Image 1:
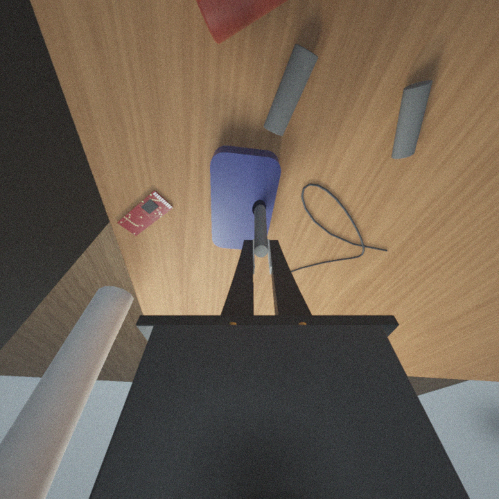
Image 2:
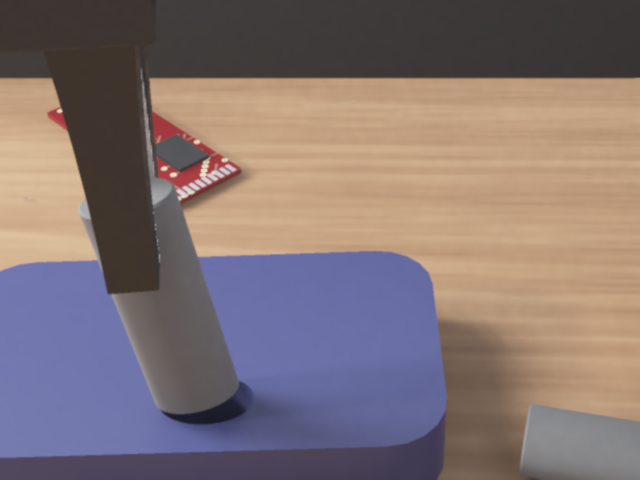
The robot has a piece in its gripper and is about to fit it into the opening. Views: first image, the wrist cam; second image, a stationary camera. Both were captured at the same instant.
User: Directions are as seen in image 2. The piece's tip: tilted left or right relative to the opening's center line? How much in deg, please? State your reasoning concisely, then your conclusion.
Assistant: Tip at (197, 393)
20 mm back along its center line: (168, 314)
If it were straight, that would be at (184, 313)
The difference has a component of 15.9 px left
At about 5.76 px/mm, that's 15.9 / 5.76 = 2.8 mm
Its back end leans asin(2.8 / 20) = 8° that way, so its tip points right
Final answer: 8° right

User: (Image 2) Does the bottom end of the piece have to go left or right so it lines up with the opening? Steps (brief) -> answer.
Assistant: Tip at (197, 393), opening at (206, 399)
Gap along the axis ≈ 2.9 mm
Pushed straight in, it lands at (199, 403)
Its miss has a component of 7.7 px left
Scale that way ≈ 5.36 px/mm
Offset = 7.7 / 5.36 = 1.4 mm
Final answer: right

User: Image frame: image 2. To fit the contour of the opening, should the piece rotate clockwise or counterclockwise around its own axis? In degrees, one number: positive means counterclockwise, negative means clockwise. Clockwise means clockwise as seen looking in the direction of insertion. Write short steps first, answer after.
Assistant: Across its tip, its midline runs from (158, 401) to (236, 384)
Matched to the opening, that would run from (158, 398) to (236, 388)
So it's rolled about 6° counterclockwise
Final answer: -6
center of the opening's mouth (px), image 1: (259, 208)
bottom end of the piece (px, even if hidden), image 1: (260, 211)
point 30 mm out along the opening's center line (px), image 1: (260, 228)
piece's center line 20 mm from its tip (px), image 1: (260, 227)
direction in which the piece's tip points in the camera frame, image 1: [0.01, -0.79, 0.62]
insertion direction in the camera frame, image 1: [0.00, -0.69, 0.72]
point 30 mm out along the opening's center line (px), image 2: (187, 277)
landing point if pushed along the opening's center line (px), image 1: (260, 209)
